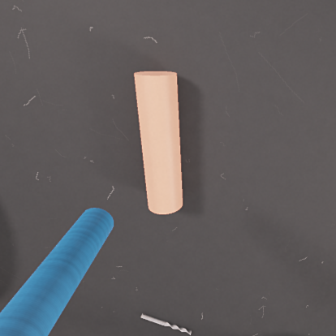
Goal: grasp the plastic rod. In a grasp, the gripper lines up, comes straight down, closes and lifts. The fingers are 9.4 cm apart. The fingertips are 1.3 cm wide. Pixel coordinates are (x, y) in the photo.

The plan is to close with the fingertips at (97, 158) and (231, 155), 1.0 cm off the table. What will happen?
It's held firmly, and lifts cleanly.
